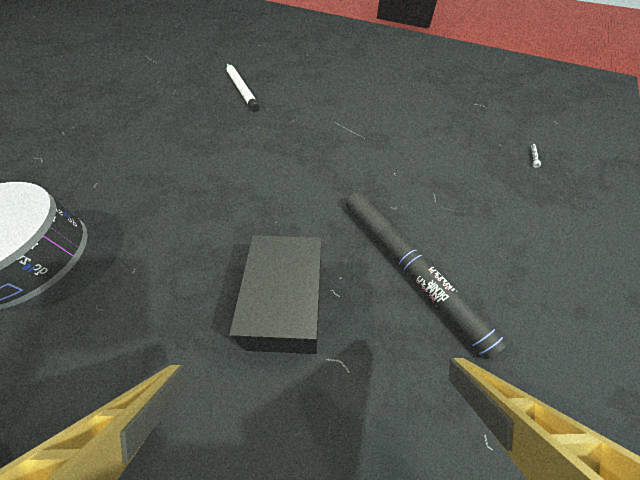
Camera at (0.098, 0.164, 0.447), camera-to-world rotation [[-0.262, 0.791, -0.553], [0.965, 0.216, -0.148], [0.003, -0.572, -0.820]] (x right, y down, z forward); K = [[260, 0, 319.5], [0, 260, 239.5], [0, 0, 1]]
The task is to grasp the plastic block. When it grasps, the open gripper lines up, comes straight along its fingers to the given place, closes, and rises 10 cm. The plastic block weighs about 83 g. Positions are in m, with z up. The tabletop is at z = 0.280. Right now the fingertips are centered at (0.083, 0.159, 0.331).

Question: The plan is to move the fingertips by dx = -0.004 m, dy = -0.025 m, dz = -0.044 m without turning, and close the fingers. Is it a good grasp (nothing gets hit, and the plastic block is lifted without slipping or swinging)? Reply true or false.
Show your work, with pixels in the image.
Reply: Open fingertips: (182, 365) and (370, 360)
Their height above the table: 0.008 m
Way in: clear.
Between the pads: nothing. They close 0.003 m to the side of it.
Answer: false

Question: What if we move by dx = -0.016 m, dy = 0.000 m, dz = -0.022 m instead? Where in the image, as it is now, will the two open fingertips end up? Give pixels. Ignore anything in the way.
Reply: (221, 347) and (430, 342)

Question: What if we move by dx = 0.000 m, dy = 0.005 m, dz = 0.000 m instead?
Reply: (195, 379) and (461, 372)

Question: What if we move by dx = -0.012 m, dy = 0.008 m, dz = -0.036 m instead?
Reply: (238, 365) and (435, 360)
